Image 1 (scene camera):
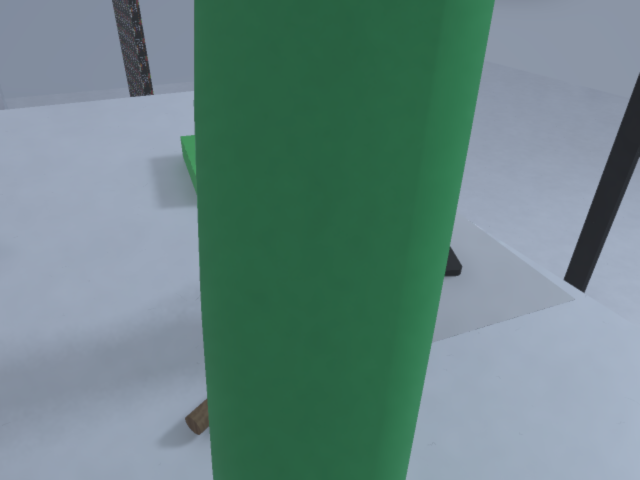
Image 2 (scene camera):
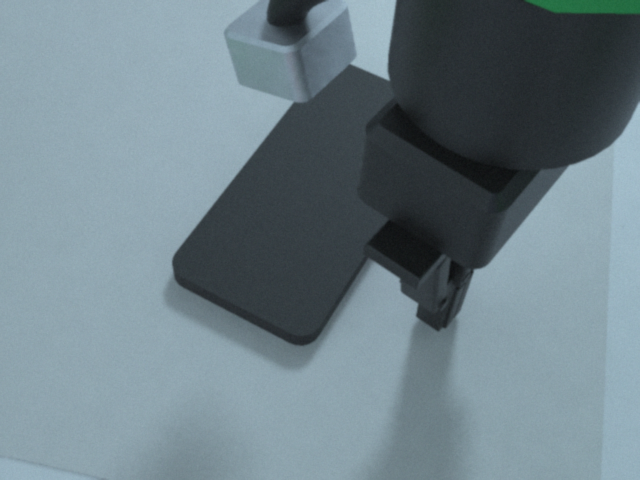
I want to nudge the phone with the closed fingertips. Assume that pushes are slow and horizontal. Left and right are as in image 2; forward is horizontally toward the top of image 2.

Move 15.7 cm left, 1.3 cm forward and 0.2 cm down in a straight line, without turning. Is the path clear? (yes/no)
no
